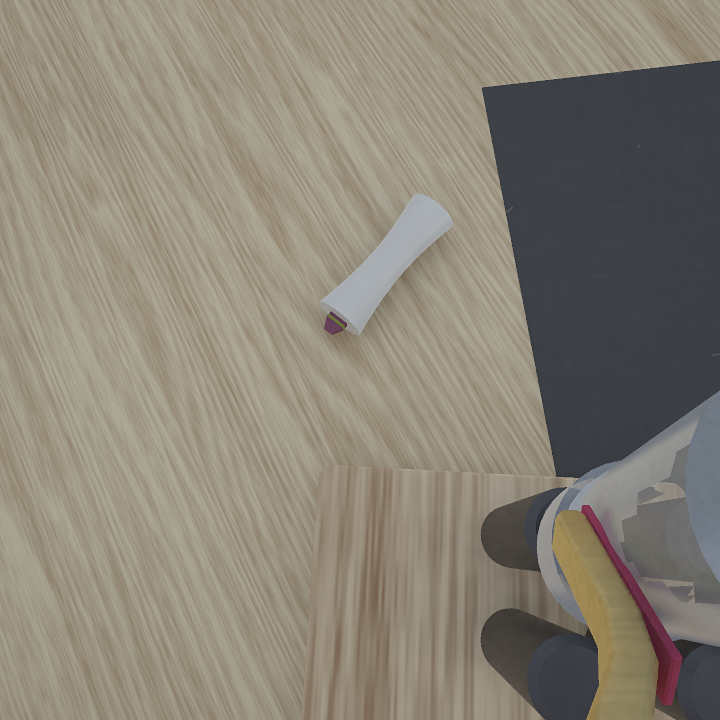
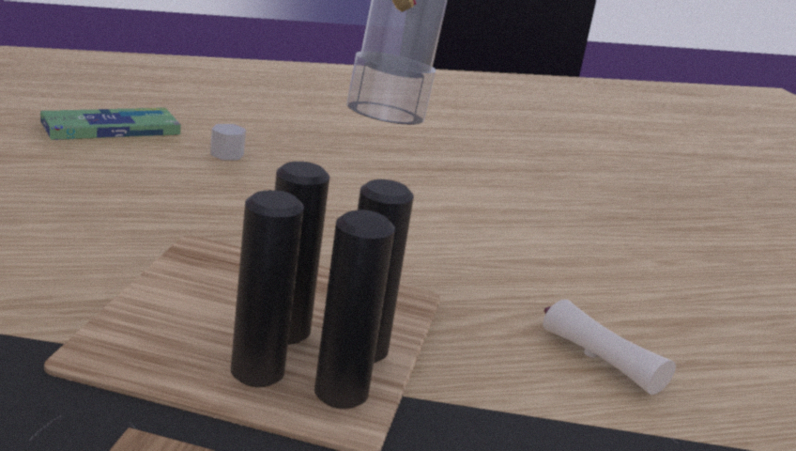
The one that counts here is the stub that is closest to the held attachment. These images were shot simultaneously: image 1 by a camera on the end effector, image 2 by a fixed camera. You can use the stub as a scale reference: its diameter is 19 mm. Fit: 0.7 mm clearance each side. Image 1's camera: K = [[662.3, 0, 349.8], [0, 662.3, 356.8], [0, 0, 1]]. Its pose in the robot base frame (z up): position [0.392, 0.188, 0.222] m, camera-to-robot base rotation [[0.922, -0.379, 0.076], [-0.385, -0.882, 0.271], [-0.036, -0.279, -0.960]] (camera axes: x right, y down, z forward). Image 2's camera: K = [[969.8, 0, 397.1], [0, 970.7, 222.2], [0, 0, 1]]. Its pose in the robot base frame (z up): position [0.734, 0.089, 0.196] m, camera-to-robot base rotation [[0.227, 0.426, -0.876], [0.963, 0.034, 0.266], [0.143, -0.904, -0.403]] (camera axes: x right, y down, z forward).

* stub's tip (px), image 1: [570, 530]
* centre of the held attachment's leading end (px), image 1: [614, 553]
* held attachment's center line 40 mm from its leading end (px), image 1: [694, 536]
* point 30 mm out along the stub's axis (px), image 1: [619, 525]
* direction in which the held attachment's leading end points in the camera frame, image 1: [0.13, 0.33, 0.94]
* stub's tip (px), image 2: [387, 187]
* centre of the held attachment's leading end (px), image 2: [385, 112]
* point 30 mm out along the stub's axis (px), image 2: [400, 105]
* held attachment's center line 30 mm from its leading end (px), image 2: [404, 24]
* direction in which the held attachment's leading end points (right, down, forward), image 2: [-0.21, 0.92, 0.32]
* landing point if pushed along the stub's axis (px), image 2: [374, 184]
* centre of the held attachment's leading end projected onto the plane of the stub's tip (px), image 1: [572, 552]
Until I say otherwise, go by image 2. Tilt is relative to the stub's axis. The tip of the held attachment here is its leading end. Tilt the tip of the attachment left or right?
Right
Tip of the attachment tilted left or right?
Left
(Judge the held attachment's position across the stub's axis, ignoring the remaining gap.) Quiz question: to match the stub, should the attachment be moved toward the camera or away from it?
Toward it
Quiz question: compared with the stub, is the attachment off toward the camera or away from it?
Away from it
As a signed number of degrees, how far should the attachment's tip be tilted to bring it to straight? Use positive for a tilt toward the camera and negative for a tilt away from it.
-5°
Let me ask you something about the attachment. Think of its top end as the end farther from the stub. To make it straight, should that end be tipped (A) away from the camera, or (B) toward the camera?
B
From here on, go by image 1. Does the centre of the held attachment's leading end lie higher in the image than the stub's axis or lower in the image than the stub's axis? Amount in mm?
lower, 5 mm
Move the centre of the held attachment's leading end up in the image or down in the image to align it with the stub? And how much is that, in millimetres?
up, 5 mm
